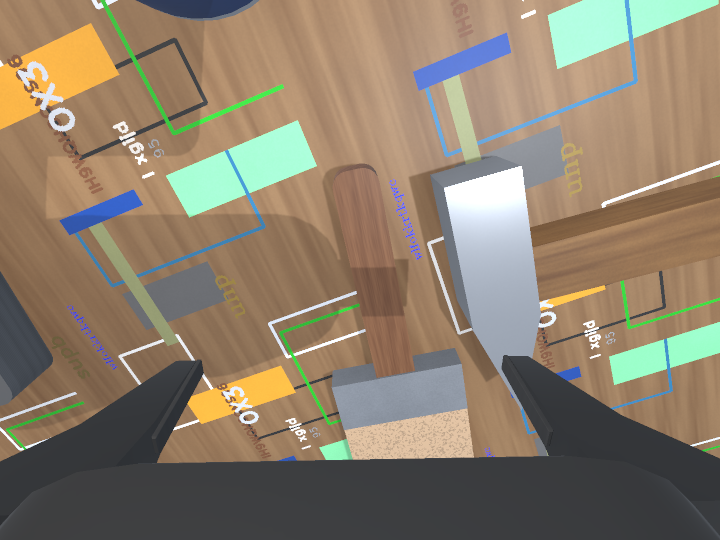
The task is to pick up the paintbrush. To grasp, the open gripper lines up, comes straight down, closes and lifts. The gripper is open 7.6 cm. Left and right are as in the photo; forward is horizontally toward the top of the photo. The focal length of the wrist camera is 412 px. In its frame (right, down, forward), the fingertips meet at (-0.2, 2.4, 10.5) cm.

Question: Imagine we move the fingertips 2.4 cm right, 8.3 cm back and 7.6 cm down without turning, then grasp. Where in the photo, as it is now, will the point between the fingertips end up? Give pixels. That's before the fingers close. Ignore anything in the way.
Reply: (402, 411)

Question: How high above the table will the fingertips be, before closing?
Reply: 0.4 cm

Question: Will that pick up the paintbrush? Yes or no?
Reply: Yes

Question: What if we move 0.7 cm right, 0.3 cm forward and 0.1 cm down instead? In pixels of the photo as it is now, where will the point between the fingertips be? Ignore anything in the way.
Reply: (380, 351)

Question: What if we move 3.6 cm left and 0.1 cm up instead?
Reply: (209, 368)

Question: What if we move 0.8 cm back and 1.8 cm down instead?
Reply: (353, 350)

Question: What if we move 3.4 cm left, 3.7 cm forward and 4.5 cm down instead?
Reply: (244, 184)
